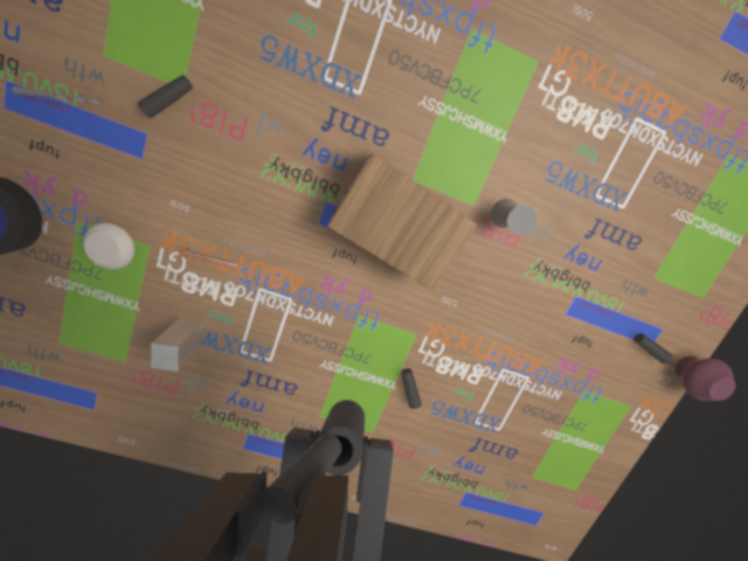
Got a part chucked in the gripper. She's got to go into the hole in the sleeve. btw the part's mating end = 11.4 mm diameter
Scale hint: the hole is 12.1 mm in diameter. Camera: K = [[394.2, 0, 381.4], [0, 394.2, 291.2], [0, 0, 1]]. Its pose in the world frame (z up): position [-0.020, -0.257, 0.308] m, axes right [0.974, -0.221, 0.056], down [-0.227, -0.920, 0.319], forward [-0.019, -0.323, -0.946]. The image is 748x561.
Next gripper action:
Swing the part's tail end 15° to the right and 15° toward the viewer, pivoting on its tip. Move the part 3.7 mm to the right and 1.6 mm away from the viewer. Then push it straight in.

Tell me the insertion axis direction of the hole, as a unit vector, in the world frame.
[-0.05, -0.37, -0.93]

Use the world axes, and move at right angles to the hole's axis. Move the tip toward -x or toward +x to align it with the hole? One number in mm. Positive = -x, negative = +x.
-2.4

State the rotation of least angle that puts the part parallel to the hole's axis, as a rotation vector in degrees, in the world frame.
[-5, 19, -7]

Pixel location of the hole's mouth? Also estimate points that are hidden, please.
[338, 450]

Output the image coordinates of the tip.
[329, 446]

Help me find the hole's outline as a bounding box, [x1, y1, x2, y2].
[322, 435, 353, 466]

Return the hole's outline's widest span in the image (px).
32

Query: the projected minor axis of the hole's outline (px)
31

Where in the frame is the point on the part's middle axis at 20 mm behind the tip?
[304, 475]

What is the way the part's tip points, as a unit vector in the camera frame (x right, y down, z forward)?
[0.30, -0.12, 0.95]

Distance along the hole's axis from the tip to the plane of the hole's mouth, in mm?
2.5 mm

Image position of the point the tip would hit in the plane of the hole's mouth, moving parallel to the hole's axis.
[330, 444]

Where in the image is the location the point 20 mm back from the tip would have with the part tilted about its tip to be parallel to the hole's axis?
[322, 466]

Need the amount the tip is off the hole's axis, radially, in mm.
4.1
